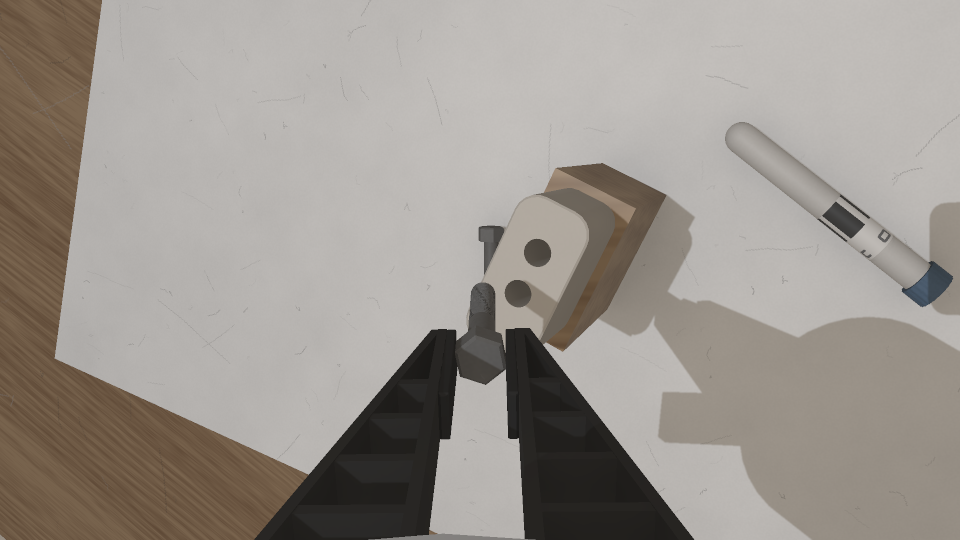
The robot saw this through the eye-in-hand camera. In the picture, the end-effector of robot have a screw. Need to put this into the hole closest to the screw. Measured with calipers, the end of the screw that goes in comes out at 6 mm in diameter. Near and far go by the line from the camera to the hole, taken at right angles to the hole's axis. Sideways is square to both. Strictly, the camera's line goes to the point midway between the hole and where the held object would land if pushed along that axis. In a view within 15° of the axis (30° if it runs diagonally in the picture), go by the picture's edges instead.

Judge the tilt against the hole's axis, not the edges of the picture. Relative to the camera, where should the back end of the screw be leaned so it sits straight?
Away from the camera

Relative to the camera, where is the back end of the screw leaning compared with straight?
Toward the camera

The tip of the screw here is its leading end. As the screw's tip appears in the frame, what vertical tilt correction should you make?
Tip tilted down

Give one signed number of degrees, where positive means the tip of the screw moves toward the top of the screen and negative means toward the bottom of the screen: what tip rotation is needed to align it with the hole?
-18

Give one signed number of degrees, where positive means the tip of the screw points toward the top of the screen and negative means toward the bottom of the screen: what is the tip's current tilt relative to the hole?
18

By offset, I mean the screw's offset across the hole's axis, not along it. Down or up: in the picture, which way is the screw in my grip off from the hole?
up

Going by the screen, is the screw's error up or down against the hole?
The error is up on the screen.

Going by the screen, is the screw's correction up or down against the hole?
The correction is down on the screen.
